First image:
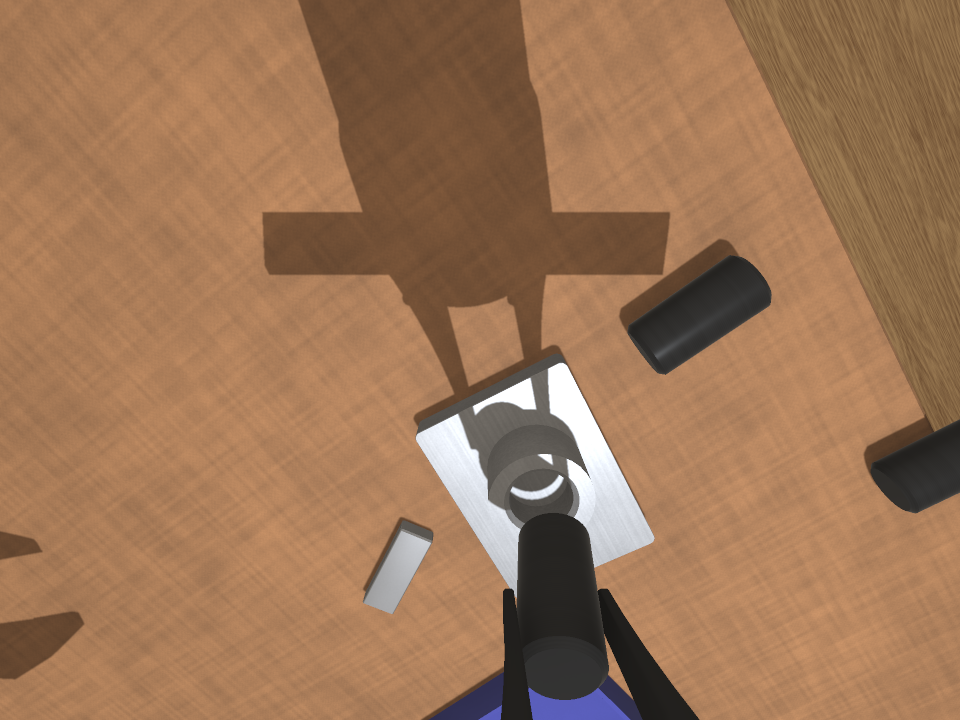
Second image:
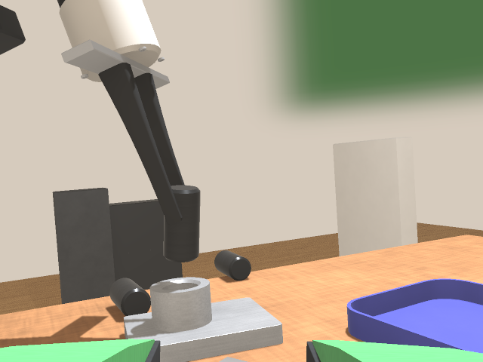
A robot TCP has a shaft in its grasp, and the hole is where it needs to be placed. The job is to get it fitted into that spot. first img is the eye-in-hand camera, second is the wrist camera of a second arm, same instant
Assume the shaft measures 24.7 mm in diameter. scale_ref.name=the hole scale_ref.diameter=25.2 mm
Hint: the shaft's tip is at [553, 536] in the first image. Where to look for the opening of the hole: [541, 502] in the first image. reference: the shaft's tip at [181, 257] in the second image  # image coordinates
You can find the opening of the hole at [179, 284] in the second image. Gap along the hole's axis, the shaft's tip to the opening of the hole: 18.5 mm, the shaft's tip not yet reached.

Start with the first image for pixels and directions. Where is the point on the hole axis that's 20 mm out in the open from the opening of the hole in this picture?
[548, 535]
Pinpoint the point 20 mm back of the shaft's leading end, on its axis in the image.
[556, 582]
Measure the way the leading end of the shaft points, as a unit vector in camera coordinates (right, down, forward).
[0.09, -0.41, 0.91]
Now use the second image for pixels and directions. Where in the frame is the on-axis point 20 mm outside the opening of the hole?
[177, 256]
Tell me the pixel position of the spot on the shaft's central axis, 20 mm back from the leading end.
[181, 229]
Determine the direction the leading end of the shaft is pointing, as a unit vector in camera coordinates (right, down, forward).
[-0.04, 0.99, 0.15]
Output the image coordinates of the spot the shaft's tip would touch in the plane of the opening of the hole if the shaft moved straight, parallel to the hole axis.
[183, 283]
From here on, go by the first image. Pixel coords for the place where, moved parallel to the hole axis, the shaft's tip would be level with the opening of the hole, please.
[546, 506]
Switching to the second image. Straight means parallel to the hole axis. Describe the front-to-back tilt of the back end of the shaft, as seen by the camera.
Leaning toward the camera
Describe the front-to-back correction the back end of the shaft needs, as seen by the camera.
Leaning away from the camera
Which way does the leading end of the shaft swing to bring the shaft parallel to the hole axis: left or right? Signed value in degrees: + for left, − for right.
-5
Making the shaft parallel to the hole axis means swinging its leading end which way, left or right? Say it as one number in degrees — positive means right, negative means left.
5
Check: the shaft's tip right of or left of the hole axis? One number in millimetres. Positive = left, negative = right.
-2.3
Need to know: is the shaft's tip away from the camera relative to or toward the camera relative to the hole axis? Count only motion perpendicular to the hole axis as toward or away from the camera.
away
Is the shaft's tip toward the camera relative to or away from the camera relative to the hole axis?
away
